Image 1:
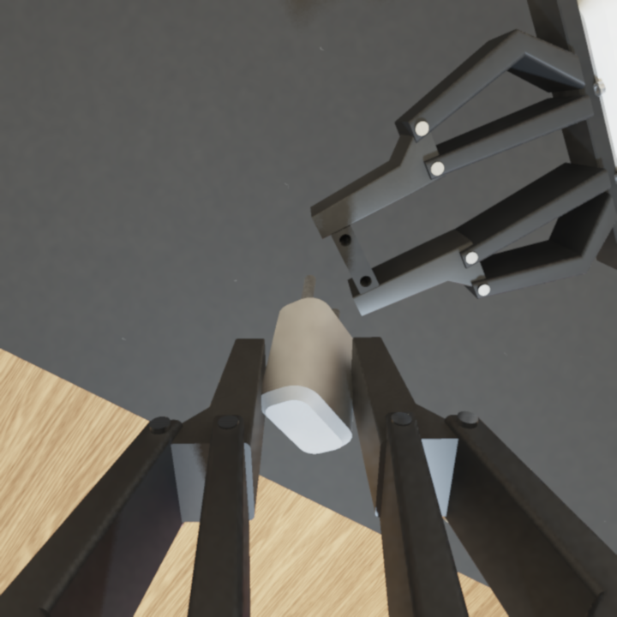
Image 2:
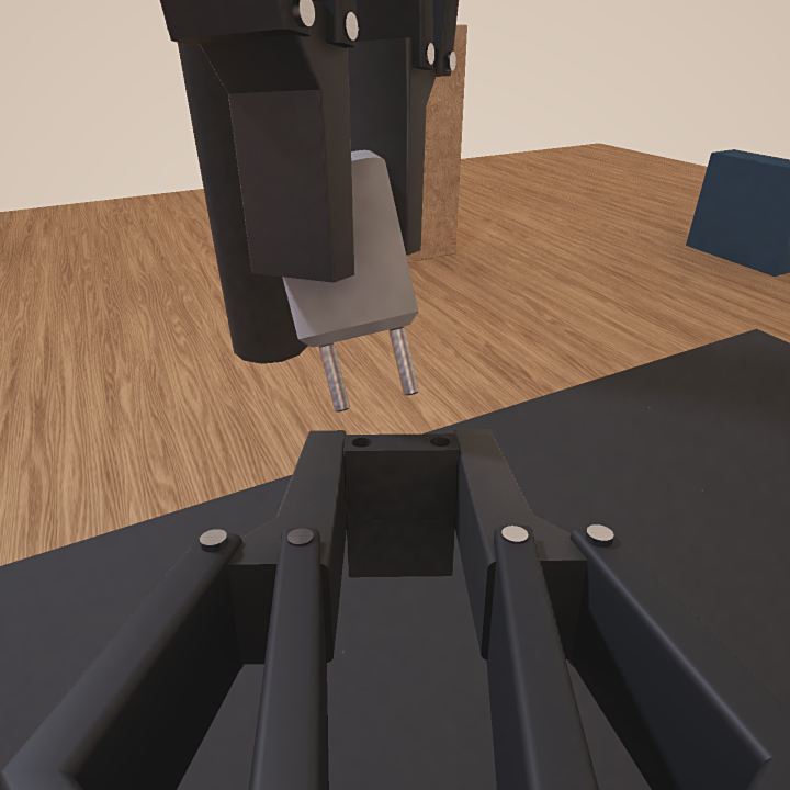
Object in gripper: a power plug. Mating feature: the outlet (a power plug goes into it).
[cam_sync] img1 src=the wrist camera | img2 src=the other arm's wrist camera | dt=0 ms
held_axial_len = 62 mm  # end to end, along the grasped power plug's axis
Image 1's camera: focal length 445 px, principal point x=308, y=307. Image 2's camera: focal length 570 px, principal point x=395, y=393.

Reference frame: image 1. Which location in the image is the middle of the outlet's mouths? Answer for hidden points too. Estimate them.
x=355, y=261
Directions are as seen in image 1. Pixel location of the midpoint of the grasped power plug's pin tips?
x=323, y=295
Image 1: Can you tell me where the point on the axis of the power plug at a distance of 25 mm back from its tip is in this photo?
x=316, y=339
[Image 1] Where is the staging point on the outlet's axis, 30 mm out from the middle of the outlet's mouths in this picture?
x=367, y=286
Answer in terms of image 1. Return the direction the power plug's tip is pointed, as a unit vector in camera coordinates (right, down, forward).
[0.11, -0.65, 0.75]
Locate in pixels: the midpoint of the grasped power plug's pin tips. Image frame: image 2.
x=377, y=402
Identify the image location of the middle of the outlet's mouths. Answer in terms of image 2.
x=401, y=442
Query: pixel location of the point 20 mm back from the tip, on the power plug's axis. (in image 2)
x=359, y=329
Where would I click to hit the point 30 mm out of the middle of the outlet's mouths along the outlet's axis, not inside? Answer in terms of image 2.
x=401, y=321
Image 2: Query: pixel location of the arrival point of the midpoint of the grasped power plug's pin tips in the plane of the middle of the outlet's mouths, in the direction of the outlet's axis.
x=377, y=411
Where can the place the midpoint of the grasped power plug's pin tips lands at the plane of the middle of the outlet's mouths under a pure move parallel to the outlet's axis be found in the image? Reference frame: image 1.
x=322, y=293
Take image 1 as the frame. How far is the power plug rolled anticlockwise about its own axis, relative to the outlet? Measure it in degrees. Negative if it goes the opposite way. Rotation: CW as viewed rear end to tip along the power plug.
4
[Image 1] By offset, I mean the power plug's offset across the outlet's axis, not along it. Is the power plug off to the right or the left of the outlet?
It's off to the left.
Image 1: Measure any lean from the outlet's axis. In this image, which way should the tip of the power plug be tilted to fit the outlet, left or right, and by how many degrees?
Left, 13 degrees
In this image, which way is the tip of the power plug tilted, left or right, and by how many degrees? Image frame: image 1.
Right, 13 degrees
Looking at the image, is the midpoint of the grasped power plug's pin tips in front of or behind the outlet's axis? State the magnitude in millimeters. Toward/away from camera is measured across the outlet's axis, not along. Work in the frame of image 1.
9.0 mm behind
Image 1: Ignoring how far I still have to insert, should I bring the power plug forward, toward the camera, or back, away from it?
I should bring it forward.
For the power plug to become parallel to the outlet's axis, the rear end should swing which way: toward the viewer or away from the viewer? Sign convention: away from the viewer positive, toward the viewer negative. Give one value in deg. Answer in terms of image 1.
-16
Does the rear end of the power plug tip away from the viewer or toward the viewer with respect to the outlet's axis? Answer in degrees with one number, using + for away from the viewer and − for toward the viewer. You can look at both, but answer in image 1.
16
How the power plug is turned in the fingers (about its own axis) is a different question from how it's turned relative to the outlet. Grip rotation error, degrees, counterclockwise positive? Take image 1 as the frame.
+32°
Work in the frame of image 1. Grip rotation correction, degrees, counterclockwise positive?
-32°
